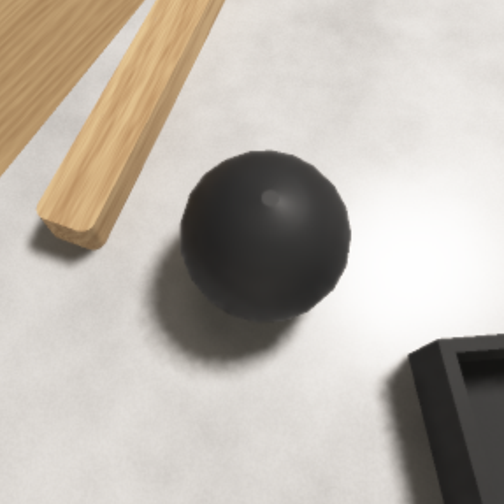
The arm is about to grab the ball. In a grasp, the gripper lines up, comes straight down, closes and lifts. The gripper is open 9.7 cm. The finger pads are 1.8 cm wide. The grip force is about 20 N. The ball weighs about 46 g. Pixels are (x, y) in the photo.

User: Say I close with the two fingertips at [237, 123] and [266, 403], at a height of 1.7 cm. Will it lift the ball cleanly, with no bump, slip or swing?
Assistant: Yes.
